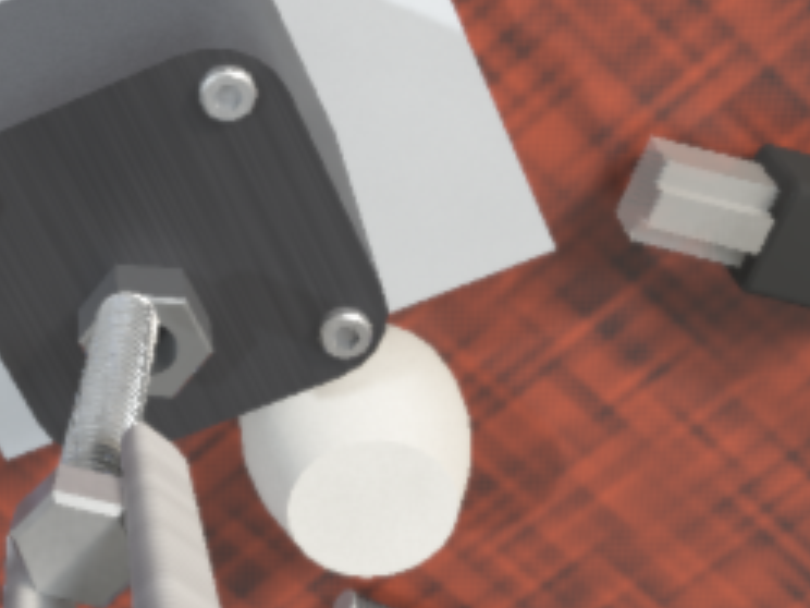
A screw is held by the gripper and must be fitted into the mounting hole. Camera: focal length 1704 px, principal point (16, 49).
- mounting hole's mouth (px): (146, 348)

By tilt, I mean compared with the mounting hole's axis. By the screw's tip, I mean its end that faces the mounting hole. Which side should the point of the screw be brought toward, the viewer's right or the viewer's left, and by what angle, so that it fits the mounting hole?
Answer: The viewer's left, 7°

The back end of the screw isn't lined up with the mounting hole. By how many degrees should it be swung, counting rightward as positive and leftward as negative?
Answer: +7°
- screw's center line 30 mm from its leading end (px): (89, 498)
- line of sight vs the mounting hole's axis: 34°

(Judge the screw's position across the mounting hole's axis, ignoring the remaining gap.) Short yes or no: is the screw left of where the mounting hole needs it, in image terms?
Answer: Yes

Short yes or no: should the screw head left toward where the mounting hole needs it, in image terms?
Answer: No

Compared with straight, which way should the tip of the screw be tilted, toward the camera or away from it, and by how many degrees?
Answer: Toward the camera, 5°
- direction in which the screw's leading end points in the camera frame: [0.16, -0.32, 0.93]
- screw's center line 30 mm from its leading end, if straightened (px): (137, 527)
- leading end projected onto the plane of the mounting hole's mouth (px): (125, 276)
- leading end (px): (127, 318)

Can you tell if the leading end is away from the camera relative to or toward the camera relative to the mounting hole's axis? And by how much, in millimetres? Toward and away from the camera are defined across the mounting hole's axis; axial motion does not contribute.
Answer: toward, 8.6 mm
